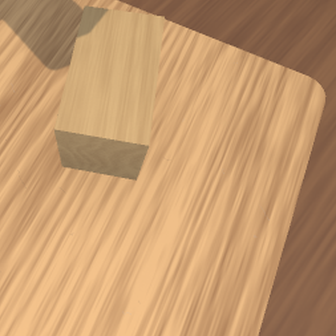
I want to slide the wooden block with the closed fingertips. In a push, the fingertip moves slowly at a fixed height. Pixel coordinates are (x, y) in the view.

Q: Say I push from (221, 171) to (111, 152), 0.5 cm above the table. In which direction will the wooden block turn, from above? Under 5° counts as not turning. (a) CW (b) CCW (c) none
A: a

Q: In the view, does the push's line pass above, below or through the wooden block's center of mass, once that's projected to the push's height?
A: Below it

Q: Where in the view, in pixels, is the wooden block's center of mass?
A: (111, 95)

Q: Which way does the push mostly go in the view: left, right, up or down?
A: left
